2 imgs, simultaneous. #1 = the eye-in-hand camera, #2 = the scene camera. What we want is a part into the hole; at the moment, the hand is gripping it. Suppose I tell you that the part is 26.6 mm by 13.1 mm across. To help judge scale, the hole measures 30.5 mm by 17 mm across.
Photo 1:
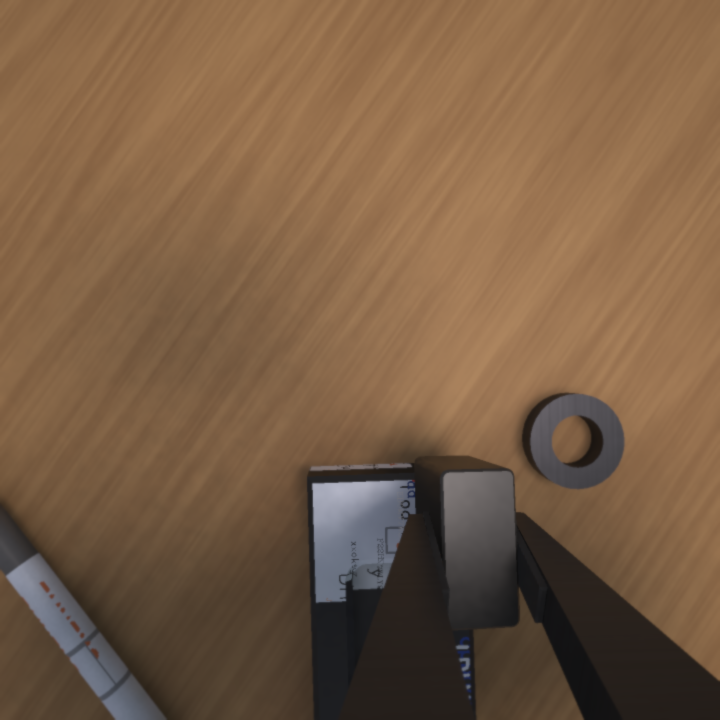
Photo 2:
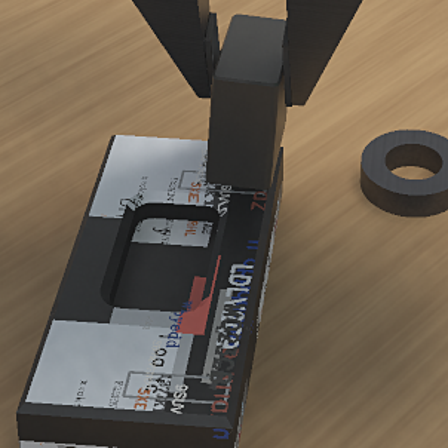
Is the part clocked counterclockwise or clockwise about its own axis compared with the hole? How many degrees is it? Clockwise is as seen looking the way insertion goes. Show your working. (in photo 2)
Across its leading end, its midline runs from (217, 147) to (276, 155)
Matched to the hole, that would run from (217, 148) to (276, 154)
So it's rolled about 1° clockwise
=> Clockwise, 1°
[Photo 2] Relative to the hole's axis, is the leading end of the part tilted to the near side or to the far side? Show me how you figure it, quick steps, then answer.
Leading end at (246, 151)
20 mm back along its center line: (253, 67)
If it were straight, that would be at (246, 70)
The difference has a component of 3.7 px to the far side
At about 2.86 px/mm, that's 3.7 / 2.86 = 1.3 mm
Its rear end leans asin(1.3 / 20) = 4° that way, so its leading end points to the near side
=> Near side
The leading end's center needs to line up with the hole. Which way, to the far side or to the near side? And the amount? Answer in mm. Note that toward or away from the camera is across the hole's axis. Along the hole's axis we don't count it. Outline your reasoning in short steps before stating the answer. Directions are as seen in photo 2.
Photo 2: leading end at (246, 151), hole at (166, 248)
Photo 1: leading end at (444, 517), hole at (392, 634)
Let g be the gap along the axis, d the offset away from photo 2's camera, and s the offset to the right in photo 2
s ≈ 16.1 mm
In photo 2 it looks 18.4 mm out along the axis: 0.76 g + 0.65 d - 0.02 s = 18.4
In photo 1 it looks -20.1 mm out along the axis: 0.47 g - 0.88 d - 0.02 s = -20.1
Solving: g = 3.7 mm, d = 24.5 mm
=> Near side, 24.5 mm
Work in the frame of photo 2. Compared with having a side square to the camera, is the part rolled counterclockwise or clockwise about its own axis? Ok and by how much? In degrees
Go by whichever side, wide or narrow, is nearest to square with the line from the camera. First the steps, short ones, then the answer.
Across its leading end, its midline runs from (217, 147) to (276, 155)
Square to the camera, that would run from (216, 149) to (276, 153)
So it's rolled about 6° clockwise
=> Clockwise, 6°
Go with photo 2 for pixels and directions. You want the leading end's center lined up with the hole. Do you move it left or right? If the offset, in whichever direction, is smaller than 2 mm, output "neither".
Left
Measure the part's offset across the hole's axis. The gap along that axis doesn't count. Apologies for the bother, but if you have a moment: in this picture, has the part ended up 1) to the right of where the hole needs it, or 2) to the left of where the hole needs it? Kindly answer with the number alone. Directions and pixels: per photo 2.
1
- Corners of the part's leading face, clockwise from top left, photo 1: (415, 458), (470, 457), (474, 577), (418, 579)
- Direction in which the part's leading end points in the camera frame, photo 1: [-0.08, 0.09, 0.99]
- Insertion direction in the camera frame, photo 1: [-0.03, 0.01, 1.00]
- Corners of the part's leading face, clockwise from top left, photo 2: (227, 114), (284, 122), (267, 191), (206, 183)
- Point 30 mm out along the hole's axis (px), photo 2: (162, 121)
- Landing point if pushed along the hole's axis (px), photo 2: (246, 166)
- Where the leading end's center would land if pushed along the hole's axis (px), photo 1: (441, 512)
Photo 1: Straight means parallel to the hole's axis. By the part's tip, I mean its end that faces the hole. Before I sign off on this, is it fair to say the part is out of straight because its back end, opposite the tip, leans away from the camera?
No
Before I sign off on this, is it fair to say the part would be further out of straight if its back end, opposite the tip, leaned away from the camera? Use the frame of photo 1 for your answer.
No
